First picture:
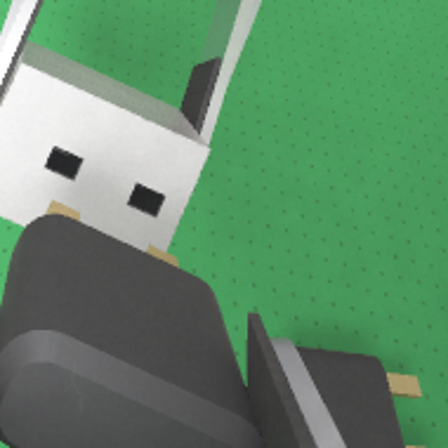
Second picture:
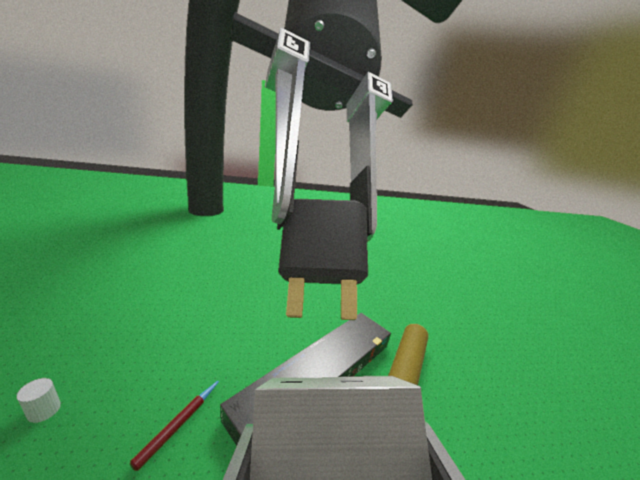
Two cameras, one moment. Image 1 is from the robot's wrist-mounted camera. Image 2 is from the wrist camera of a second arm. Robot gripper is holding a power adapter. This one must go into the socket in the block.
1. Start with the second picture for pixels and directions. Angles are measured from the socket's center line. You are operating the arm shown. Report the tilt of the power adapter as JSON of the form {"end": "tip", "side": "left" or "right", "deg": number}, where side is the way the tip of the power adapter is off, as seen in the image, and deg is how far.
{"end": "tip", "side": "left", "deg": 3}

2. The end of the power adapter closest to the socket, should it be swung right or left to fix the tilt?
It should be swung right.

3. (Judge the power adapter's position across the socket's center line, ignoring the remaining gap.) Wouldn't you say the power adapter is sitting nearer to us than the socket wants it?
No

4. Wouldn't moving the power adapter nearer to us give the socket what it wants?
Yes

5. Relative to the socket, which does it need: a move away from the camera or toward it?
toward

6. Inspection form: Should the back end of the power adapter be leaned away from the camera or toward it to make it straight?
The back end should be leaned 4° toward the camera.

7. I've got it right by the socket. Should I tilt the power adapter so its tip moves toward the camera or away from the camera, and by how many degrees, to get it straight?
Tip away from the camera, 4°
